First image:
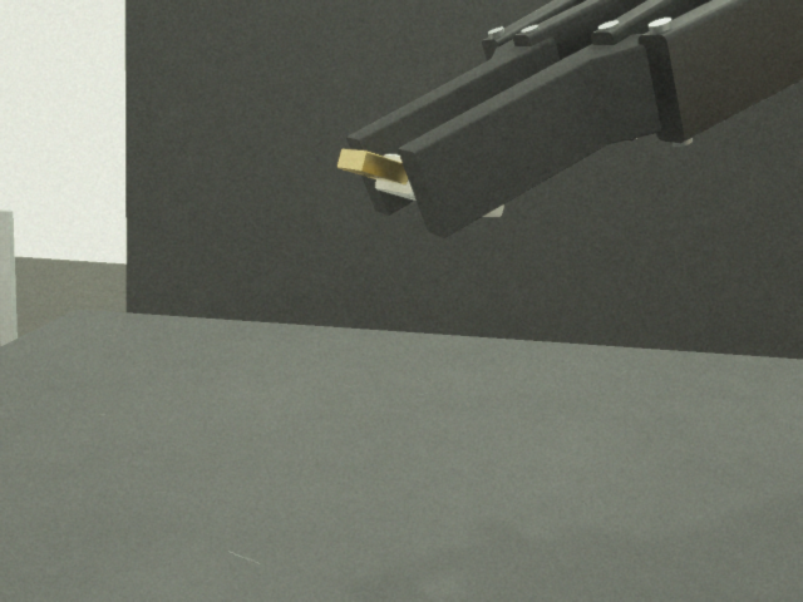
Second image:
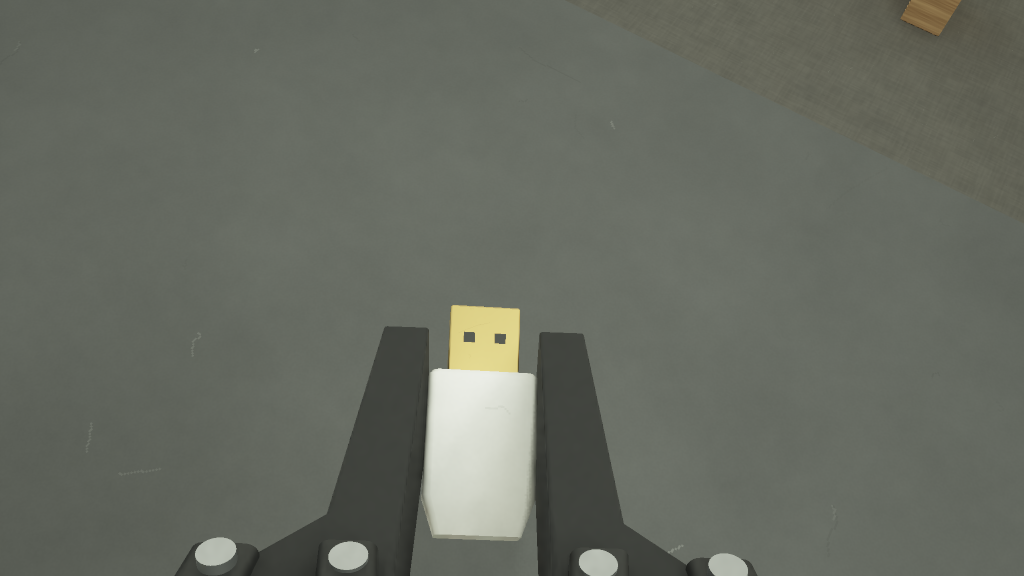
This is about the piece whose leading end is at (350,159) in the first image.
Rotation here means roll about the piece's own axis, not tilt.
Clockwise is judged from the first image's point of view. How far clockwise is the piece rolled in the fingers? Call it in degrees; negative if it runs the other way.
-4
